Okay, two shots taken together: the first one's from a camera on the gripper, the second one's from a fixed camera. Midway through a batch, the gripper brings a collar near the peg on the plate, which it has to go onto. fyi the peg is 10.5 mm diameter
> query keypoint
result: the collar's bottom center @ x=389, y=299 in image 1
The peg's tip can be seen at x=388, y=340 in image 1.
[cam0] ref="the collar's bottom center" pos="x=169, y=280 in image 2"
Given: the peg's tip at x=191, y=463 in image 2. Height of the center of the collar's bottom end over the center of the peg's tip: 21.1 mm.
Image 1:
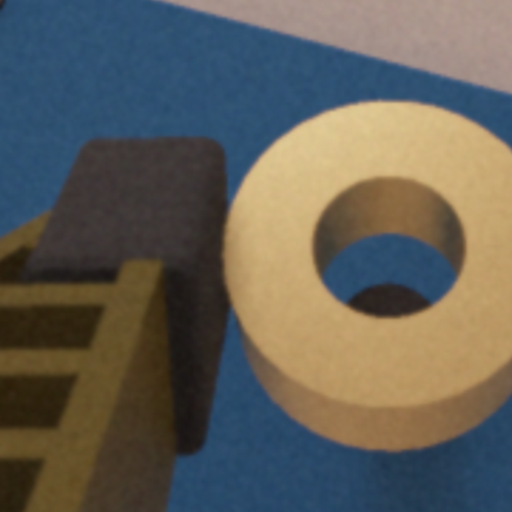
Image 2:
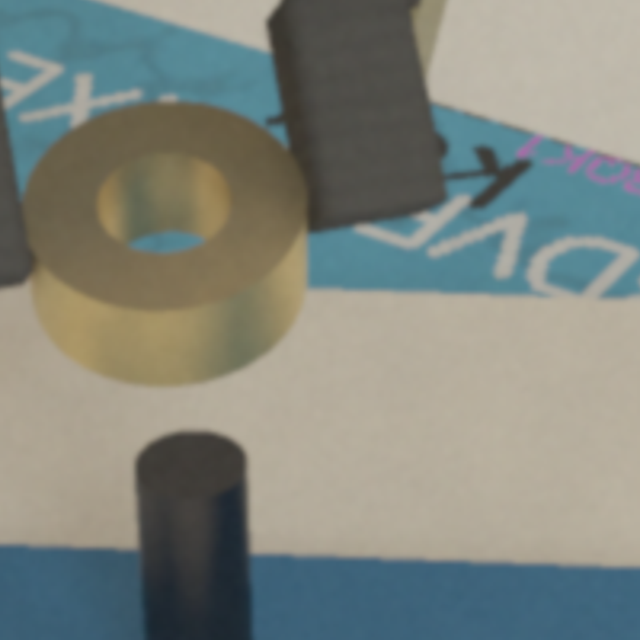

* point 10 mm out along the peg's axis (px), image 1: x=381, y=330
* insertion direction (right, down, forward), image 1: [0.07, 0.28, 0.96]
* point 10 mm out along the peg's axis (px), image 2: x=187, y=374
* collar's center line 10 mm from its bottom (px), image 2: x=164, y=203
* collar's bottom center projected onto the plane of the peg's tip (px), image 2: x=178, y=475
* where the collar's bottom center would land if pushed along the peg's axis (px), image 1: x=402, y=324
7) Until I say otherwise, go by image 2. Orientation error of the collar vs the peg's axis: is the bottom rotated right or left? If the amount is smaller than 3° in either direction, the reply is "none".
none
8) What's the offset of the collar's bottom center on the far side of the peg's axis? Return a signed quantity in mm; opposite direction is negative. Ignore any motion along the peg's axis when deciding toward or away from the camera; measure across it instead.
-1.6
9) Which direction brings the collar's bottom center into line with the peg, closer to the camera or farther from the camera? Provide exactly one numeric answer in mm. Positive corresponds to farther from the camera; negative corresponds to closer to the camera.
1.6
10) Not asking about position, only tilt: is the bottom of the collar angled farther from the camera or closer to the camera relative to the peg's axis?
farther
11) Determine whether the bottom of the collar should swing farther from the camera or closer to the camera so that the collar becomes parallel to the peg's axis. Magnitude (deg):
16° closer
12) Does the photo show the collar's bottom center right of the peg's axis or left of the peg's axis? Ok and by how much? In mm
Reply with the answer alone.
1.2 mm left
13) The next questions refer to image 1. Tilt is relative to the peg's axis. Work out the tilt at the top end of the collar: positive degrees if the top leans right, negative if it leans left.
+3°
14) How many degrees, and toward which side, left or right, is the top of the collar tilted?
3 degrees, right
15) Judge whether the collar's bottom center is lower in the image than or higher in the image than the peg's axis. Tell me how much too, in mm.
1.4 mm higher
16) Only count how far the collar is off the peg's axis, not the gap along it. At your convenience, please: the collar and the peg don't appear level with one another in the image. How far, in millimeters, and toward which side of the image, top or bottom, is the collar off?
Toward the top, 1.4 mm
